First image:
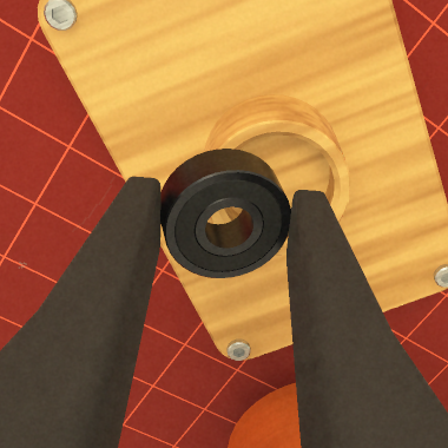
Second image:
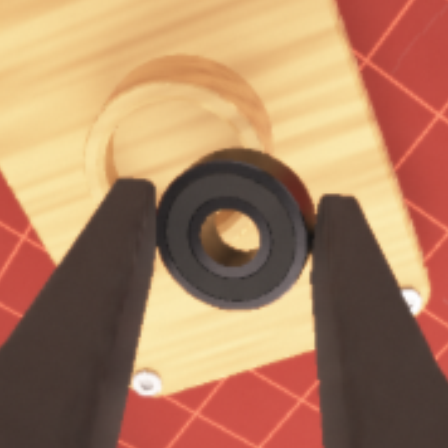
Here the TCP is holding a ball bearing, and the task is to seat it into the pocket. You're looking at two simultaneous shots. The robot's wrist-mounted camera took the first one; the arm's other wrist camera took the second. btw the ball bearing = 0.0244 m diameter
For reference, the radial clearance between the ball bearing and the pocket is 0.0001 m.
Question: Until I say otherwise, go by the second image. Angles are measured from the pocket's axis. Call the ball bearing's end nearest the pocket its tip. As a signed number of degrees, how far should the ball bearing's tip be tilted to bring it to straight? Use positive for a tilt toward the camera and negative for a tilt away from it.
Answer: +4°
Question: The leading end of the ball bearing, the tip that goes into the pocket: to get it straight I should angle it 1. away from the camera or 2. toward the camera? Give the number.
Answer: 2
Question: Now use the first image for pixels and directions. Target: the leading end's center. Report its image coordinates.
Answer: [221, 204]
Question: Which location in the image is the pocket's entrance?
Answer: [278, 192]
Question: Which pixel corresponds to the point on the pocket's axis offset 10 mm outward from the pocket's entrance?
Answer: [282, 213]
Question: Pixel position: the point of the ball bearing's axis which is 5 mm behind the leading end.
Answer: [226, 218]
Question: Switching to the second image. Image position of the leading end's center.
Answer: [243, 222]
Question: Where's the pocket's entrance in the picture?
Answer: [175, 173]
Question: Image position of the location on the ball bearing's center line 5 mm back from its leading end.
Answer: [235, 232]
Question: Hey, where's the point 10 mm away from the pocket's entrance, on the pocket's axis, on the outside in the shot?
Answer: [167, 196]
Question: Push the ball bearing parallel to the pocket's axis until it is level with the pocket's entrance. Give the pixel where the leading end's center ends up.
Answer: [248, 193]
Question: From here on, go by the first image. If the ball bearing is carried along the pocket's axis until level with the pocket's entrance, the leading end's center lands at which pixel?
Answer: [219, 178]
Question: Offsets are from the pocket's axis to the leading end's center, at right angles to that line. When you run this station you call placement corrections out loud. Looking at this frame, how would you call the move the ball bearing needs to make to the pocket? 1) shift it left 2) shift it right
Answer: 2
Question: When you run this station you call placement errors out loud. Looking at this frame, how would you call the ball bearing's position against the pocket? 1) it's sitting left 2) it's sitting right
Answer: 1
